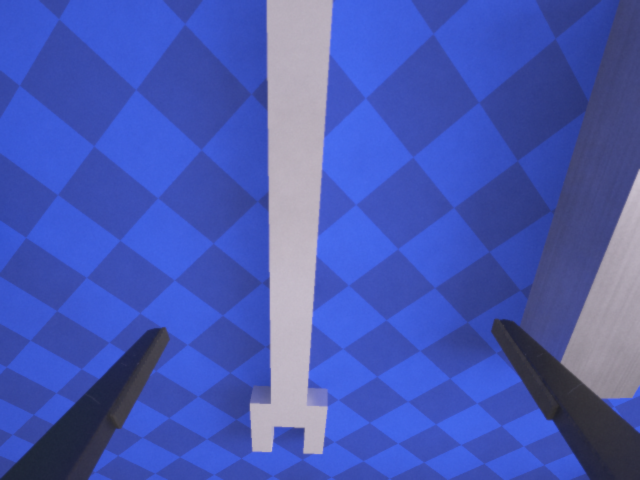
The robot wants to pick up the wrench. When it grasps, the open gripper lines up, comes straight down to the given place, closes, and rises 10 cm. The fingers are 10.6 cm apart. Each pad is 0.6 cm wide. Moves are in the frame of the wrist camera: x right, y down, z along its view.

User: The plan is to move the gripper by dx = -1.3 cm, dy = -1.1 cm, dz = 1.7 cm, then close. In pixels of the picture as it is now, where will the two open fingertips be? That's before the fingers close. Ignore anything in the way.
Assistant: (154, 290) and (435, 282)

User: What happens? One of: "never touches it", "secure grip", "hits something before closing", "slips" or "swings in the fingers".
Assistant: secure grip
